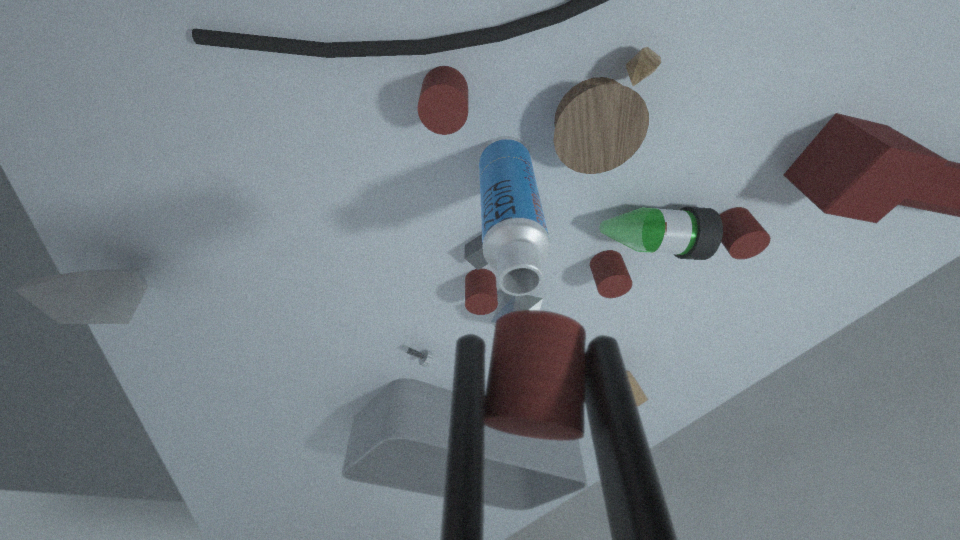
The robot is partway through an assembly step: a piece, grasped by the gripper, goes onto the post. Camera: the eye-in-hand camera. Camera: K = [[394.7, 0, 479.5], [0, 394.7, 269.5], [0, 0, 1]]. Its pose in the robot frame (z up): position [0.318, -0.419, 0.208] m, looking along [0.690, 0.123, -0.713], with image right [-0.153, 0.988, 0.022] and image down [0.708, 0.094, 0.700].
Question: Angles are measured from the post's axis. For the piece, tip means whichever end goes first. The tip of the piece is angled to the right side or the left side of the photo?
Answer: It is angled to the right side.
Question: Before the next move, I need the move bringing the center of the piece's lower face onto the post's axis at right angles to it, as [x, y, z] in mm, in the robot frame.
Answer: [30.2, 6.5, 0.0]
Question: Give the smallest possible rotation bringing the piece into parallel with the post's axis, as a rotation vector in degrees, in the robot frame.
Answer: [-8, -16, 0]
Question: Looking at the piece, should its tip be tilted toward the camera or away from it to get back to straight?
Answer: away
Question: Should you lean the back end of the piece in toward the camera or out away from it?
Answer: toward
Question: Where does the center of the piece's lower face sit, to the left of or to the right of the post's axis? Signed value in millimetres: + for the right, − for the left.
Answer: 4
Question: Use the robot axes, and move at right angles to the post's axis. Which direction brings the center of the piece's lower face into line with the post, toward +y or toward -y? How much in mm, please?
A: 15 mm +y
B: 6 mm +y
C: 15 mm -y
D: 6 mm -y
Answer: B
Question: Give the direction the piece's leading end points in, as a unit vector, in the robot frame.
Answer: [-0.27, 0.13, -0.95]
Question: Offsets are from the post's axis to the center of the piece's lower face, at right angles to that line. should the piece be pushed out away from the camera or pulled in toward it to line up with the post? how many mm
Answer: pushed out away from the camera, 31 mm
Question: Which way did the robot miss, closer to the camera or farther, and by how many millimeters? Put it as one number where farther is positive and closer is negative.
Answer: -31 mm
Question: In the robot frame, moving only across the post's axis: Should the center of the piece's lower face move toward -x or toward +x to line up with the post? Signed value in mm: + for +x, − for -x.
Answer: 30
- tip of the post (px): (520, 281)
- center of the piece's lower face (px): (539, 329)
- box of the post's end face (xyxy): [498, 264, 543, 296]
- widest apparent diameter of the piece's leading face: 90 px
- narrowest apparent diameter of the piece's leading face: 36 px
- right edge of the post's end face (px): (543, 278)
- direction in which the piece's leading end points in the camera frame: [0.15, -0.85, 0.51]
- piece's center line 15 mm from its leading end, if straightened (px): (547, 380)
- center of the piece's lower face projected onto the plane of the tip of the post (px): (522, 220)
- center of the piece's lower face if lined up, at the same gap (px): (535, 388)
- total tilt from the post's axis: 18°
